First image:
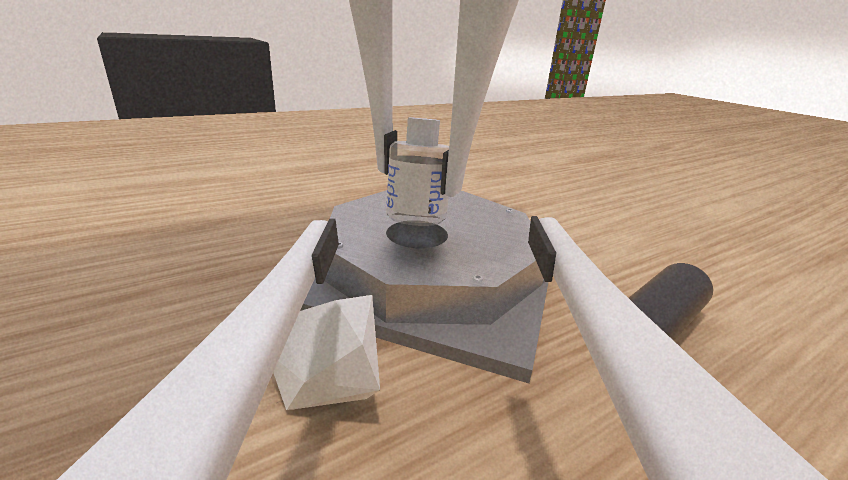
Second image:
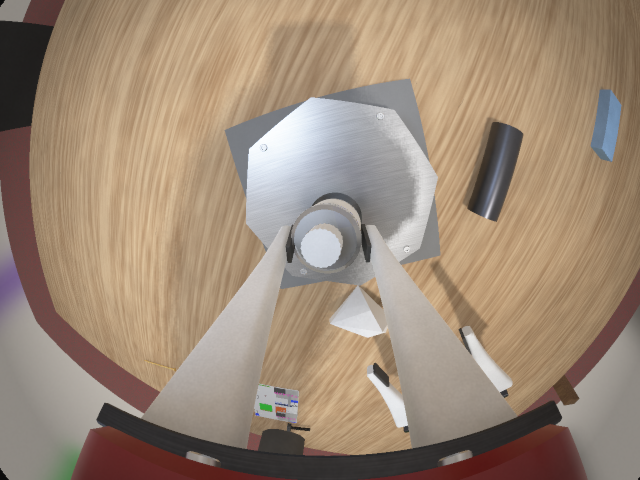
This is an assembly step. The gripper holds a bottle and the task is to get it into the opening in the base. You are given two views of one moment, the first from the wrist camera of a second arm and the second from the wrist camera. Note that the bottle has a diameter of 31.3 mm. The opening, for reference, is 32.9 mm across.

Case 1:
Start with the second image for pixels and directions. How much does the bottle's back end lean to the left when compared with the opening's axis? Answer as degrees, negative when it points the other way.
4.9
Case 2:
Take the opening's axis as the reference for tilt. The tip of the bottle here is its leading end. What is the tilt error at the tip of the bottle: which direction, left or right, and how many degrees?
Right, 4.9°
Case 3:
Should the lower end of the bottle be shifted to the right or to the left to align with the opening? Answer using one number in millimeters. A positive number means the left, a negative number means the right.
-0.5
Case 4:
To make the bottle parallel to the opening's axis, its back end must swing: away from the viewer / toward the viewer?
Away
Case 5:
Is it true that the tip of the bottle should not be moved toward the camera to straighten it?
No
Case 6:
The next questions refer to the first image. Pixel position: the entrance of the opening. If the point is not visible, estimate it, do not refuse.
(417, 233)
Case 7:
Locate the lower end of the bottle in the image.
(416, 218)
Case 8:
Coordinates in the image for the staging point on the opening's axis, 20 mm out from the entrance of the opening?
(419, 198)
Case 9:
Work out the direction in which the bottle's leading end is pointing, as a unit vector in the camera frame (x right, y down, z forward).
[-0.08, 0.95, 0.30]
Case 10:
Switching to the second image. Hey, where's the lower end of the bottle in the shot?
(333, 225)
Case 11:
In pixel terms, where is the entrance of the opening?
(335, 218)
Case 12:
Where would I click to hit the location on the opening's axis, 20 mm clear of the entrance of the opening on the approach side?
(334, 230)
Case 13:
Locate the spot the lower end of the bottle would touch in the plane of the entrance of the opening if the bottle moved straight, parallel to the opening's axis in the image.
(334, 220)
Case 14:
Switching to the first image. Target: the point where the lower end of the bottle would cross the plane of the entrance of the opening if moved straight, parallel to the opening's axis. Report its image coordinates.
(415, 233)
